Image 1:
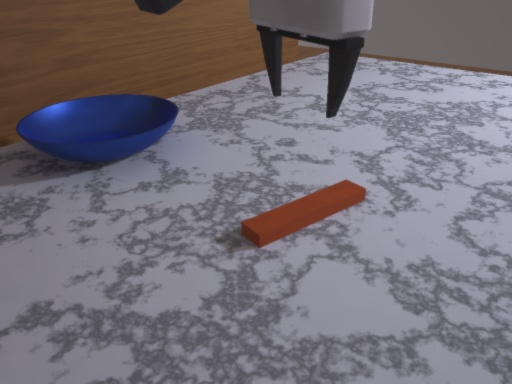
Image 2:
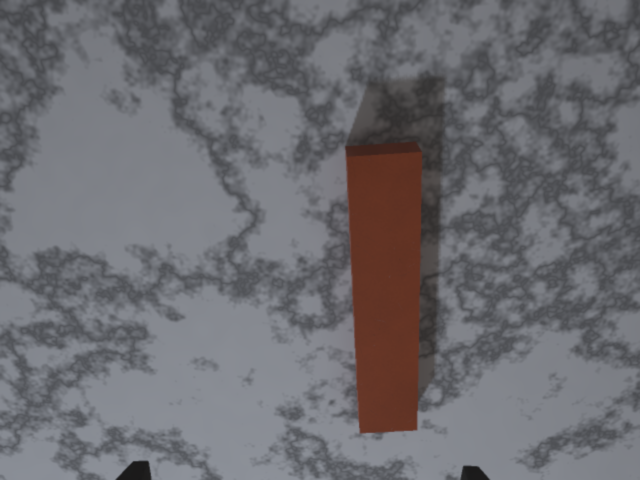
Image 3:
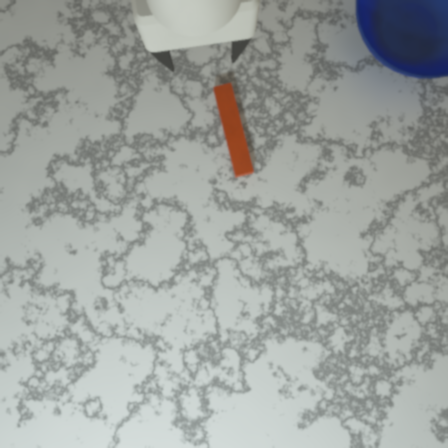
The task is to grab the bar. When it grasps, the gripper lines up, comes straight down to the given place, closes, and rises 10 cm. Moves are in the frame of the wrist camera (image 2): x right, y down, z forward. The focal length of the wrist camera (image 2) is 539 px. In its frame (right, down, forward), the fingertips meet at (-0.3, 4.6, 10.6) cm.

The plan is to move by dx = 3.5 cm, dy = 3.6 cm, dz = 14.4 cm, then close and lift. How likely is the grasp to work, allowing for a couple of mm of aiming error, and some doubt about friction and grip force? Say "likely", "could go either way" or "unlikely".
likely

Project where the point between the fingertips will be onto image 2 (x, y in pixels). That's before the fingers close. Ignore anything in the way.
(389, 415)

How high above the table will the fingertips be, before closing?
0.6 cm

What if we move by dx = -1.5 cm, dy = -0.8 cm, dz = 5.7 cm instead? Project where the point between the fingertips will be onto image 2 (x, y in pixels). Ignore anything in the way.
(262, 366)

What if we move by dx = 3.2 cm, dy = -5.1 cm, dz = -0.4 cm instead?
(473, 212)

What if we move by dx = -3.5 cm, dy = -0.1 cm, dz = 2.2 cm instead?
(160, 428)
